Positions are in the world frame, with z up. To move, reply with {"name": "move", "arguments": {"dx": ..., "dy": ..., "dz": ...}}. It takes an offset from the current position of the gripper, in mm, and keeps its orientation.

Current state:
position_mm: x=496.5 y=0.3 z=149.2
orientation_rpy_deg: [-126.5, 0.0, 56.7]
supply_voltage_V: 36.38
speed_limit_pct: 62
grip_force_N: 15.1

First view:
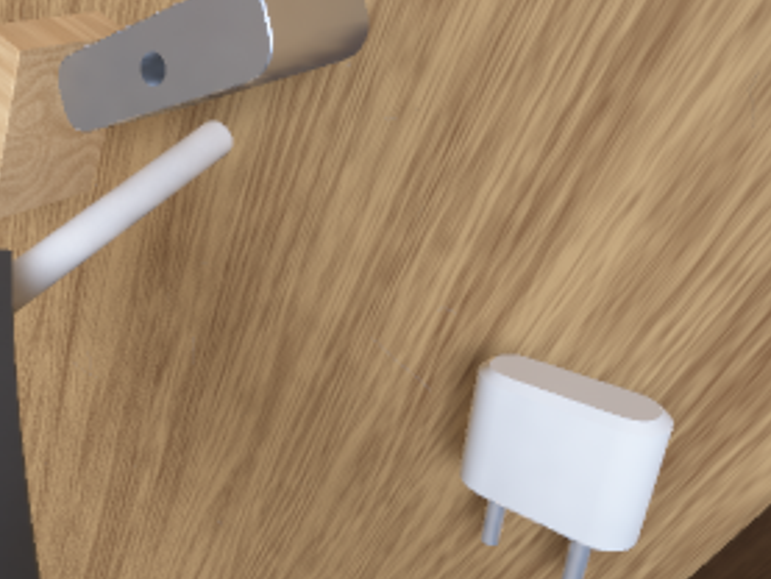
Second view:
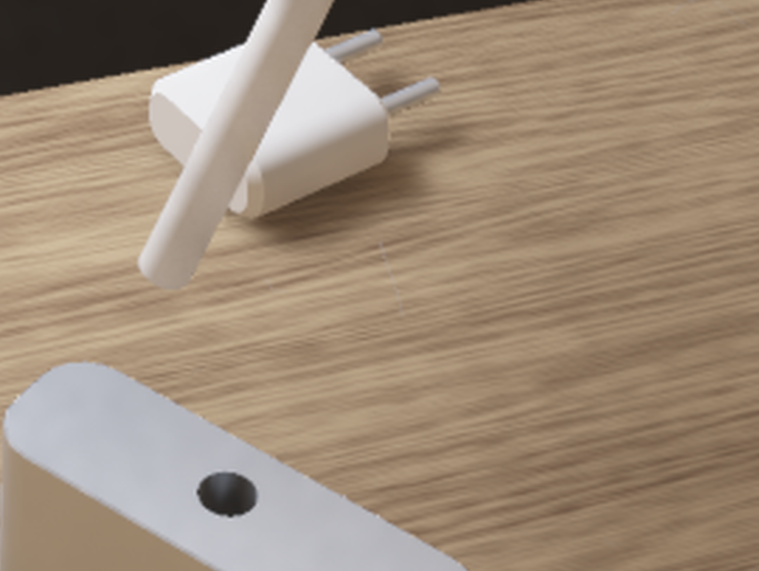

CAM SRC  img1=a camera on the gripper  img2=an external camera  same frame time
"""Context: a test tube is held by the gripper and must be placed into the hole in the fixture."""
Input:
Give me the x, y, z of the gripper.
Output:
x=496.5 y=0.3 z=149.2
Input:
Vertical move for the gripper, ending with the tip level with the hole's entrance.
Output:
{"name": "move", "arguments": {"dx": 0.0, "dy": 0.0, "dz": -14.3}}
